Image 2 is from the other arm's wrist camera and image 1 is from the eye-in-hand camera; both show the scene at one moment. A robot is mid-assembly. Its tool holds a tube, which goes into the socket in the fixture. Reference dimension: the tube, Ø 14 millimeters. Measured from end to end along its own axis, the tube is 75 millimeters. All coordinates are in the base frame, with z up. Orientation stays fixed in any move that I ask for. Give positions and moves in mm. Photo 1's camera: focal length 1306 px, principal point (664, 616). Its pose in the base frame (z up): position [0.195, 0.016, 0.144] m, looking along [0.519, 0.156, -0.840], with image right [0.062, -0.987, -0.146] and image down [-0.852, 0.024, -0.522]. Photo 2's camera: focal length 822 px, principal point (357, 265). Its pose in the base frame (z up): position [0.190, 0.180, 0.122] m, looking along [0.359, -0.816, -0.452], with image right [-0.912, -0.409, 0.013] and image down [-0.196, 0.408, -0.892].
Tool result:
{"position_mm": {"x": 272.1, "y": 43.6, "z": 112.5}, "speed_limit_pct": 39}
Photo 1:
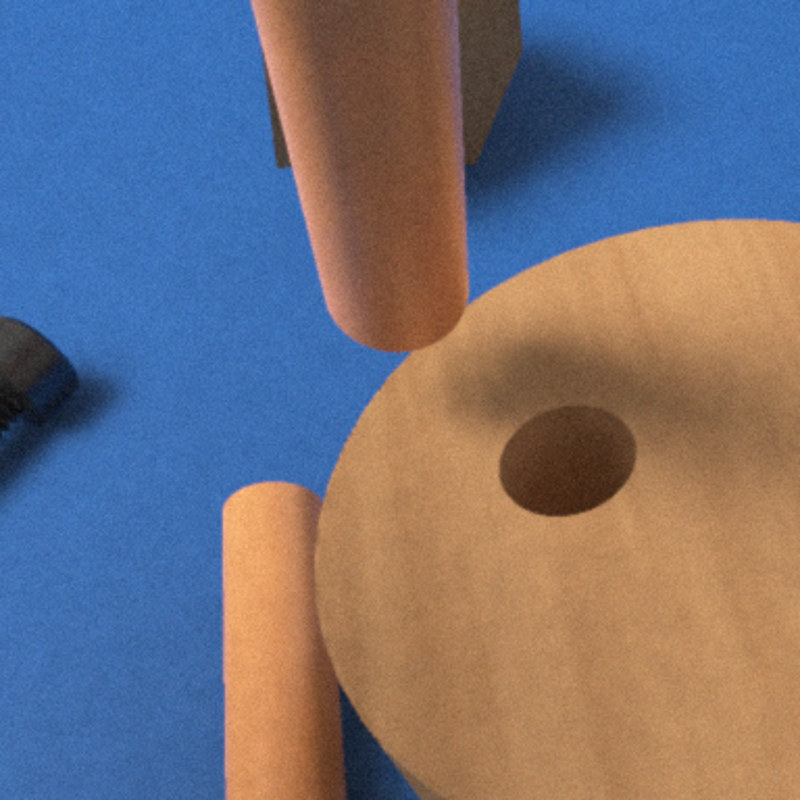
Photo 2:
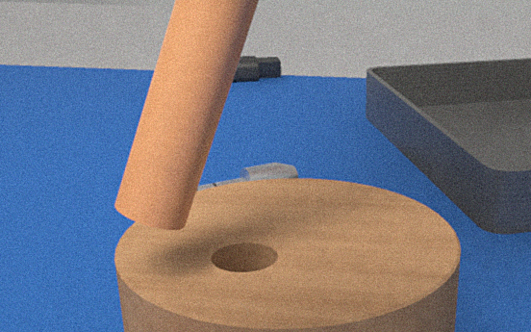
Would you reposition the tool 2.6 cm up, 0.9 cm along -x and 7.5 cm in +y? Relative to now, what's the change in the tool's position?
{"x": -9.0, "y": 75.0, "z": 26.0}
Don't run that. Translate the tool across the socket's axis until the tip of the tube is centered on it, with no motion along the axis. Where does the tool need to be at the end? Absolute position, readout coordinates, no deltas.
{"x": 260.8, "y": 28.2, "z": 112.5}
